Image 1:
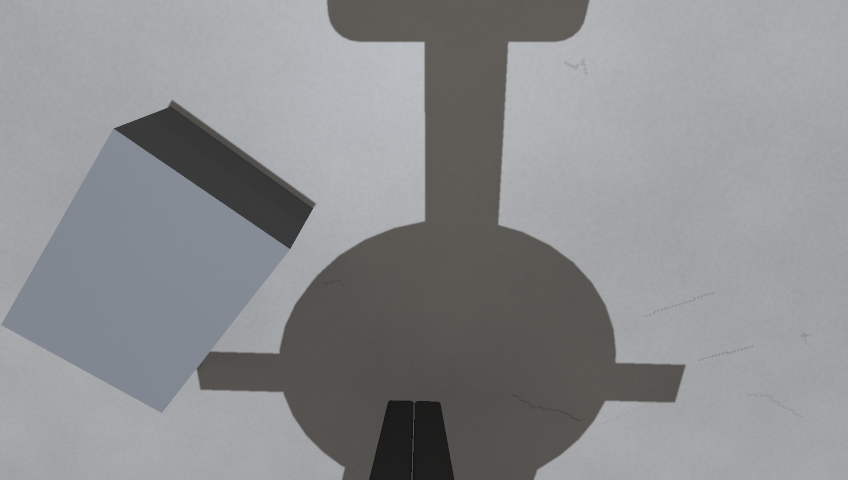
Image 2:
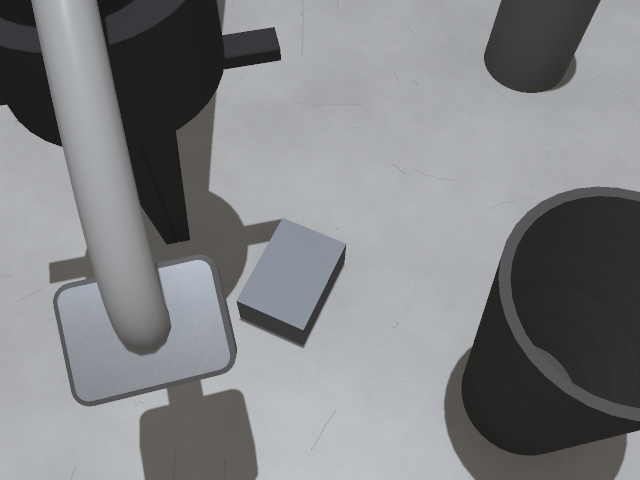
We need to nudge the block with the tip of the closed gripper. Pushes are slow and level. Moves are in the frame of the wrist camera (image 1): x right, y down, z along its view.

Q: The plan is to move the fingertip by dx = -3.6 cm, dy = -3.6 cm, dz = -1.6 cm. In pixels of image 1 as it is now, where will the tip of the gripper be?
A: (221, 263)

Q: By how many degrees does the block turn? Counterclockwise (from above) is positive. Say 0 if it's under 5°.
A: 28
